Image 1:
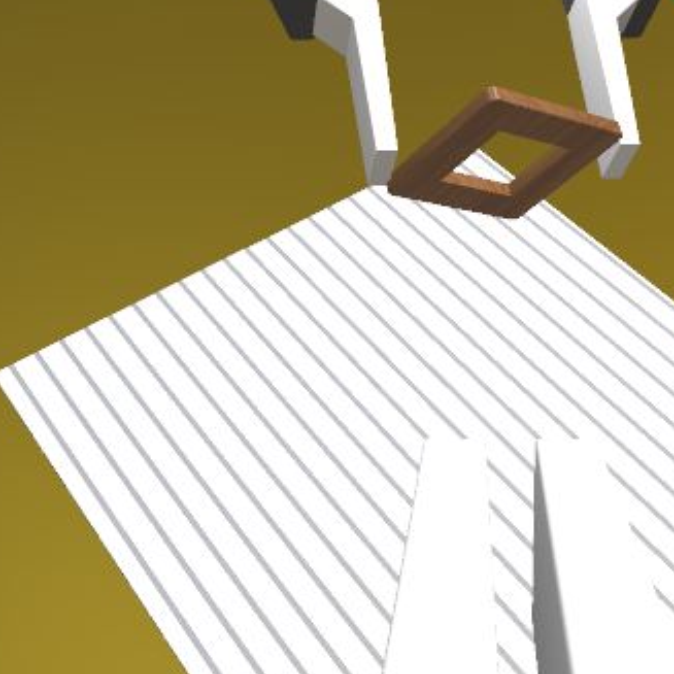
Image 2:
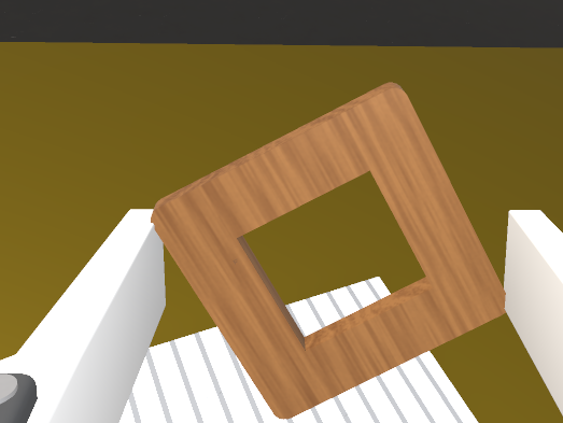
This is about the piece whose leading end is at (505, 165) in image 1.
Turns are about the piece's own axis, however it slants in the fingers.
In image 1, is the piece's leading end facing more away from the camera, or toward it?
Toward
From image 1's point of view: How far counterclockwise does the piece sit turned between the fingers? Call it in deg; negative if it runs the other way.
-28
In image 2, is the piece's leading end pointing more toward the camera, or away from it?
Away
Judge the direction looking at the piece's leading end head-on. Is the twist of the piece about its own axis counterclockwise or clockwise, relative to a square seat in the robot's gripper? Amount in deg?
Clockwise, 28°
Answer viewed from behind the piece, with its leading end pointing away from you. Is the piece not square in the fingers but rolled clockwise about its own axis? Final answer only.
No
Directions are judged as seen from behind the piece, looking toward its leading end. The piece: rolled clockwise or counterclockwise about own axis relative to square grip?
Counterclockwise
